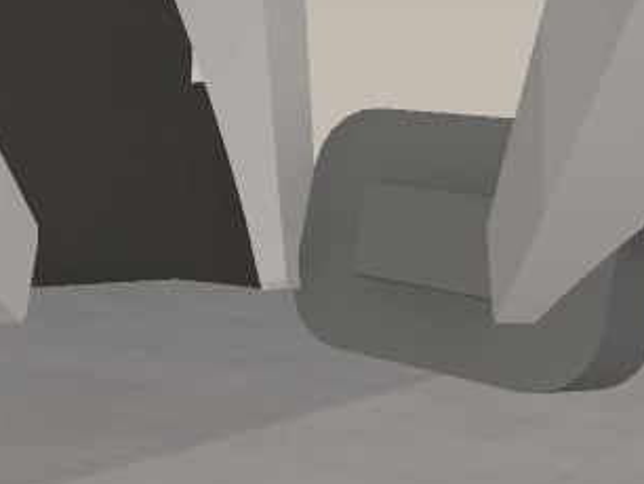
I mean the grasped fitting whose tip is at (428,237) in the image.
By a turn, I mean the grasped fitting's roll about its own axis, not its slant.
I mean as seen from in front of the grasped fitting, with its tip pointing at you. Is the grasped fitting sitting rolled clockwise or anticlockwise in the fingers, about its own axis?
clockwise
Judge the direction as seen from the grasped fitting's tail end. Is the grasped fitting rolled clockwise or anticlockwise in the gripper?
anticlockwise
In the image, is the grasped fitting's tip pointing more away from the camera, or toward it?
toward
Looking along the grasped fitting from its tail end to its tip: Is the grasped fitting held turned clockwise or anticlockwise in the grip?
anticlockwise
